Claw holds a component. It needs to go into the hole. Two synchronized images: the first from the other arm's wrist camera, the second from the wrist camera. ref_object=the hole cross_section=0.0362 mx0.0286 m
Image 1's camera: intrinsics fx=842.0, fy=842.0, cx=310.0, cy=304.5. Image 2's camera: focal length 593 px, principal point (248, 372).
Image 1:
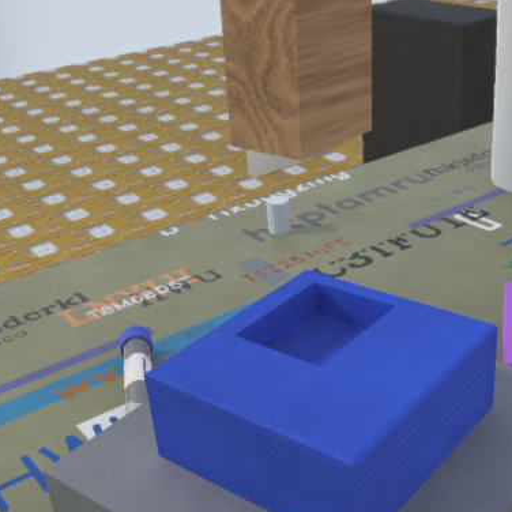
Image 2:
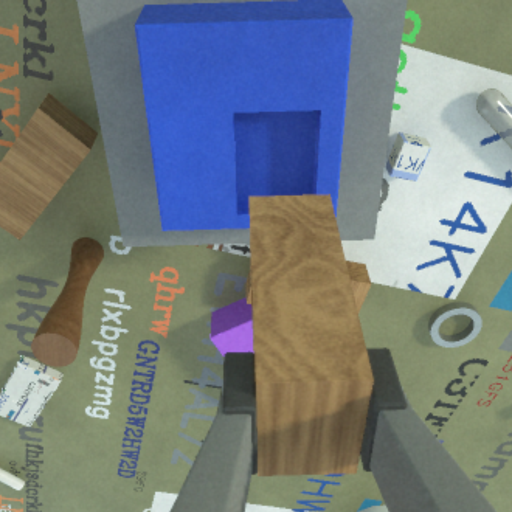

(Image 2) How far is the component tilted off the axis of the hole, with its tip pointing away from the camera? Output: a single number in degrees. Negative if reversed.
-2
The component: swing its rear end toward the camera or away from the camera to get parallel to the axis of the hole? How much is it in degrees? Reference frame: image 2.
toward, 2 degrees
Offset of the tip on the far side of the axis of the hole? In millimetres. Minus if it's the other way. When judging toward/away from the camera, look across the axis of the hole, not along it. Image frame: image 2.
0
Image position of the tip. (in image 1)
(302, 138)
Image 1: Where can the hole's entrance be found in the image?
(316, 320)
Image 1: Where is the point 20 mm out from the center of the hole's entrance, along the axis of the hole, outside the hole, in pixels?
(312, 255)
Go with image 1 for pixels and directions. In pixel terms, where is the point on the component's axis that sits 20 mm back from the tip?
(299, 55)
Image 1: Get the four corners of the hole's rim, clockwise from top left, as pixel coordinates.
(234, 335), (314, 281), (395, 306), (318, 366)
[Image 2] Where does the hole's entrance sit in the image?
(276, 165)
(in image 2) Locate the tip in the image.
(288, 242)
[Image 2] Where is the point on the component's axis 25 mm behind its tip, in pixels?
(294, 297)
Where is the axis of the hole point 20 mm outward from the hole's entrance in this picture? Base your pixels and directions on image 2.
(279, 191)
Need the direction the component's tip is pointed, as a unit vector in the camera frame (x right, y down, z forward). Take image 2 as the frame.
[-0.02, -0.71, 0.71]
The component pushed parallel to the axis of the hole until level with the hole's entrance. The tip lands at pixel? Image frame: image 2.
(278, 164)
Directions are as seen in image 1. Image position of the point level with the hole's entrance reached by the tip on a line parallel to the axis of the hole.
(314, 320)
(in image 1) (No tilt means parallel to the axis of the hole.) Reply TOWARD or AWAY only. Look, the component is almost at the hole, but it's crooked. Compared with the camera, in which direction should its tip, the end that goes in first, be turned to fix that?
AWAY
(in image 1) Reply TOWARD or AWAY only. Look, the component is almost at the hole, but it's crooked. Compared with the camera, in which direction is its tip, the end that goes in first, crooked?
TOWARD
